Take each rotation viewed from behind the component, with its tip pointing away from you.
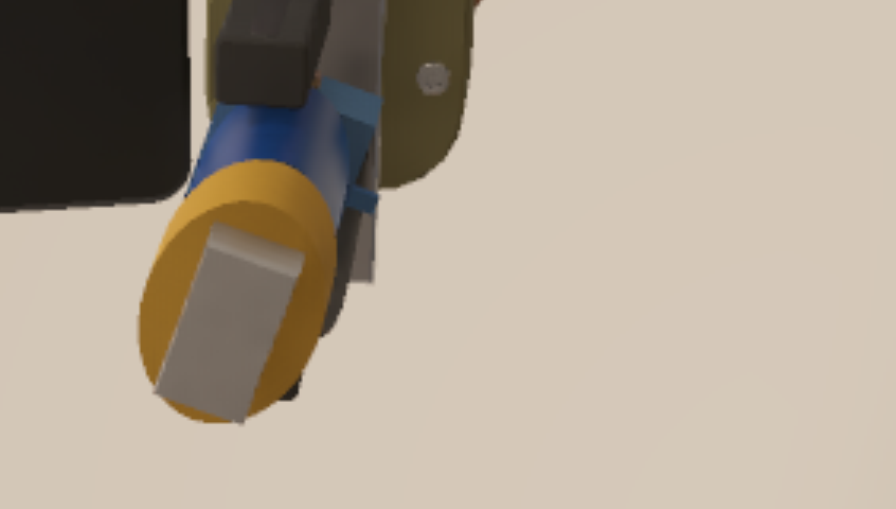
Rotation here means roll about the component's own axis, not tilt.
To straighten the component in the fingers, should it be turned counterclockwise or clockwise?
Clockwise
